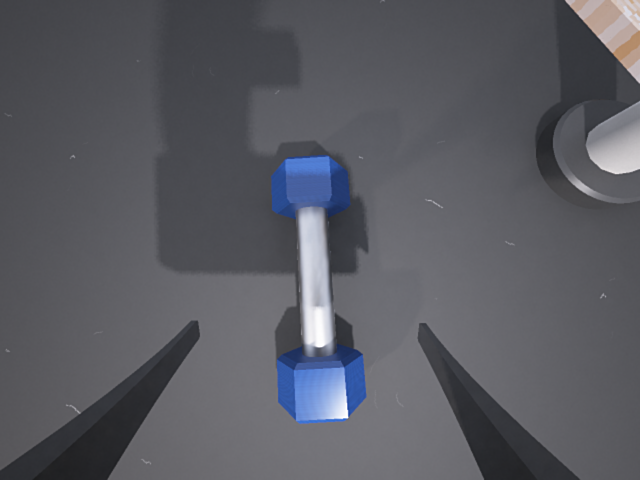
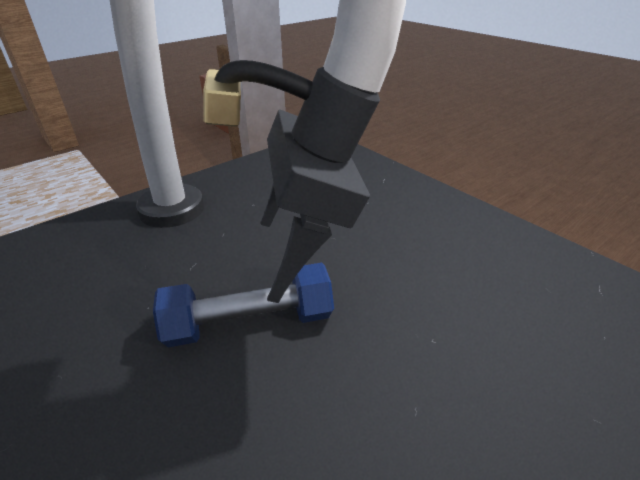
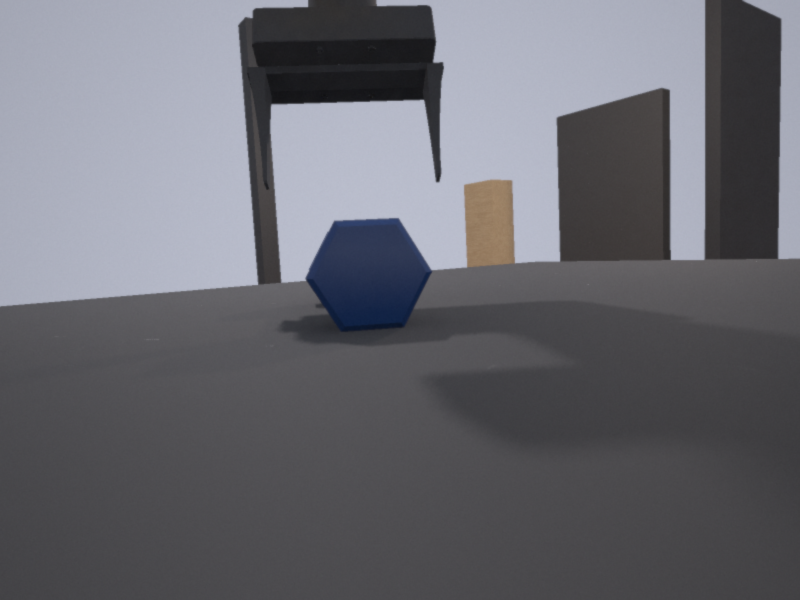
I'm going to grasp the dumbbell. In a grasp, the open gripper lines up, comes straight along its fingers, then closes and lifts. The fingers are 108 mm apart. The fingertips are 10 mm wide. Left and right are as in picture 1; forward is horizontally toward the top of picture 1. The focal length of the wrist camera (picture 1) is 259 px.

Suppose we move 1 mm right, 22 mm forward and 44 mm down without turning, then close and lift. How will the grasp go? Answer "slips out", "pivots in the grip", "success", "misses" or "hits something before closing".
slips out
